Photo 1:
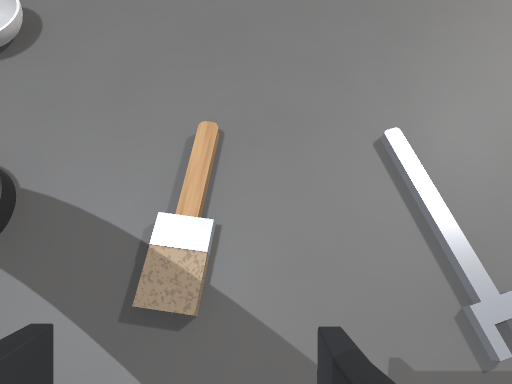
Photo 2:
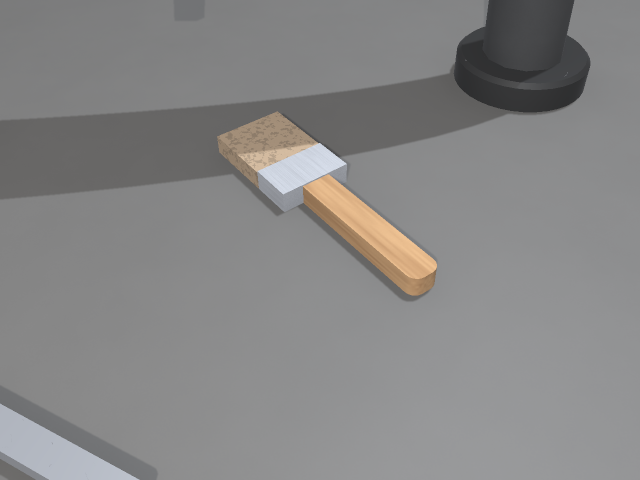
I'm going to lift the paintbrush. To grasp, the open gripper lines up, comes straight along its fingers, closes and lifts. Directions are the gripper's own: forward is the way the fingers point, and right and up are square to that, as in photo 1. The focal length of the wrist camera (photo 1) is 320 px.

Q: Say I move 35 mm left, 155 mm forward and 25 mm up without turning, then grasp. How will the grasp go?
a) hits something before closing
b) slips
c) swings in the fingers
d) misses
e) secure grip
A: e

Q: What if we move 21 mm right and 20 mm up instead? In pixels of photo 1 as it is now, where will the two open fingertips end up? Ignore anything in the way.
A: (125, 298) and (389, 300)

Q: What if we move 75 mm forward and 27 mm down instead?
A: (142, 336) and (289, 338)
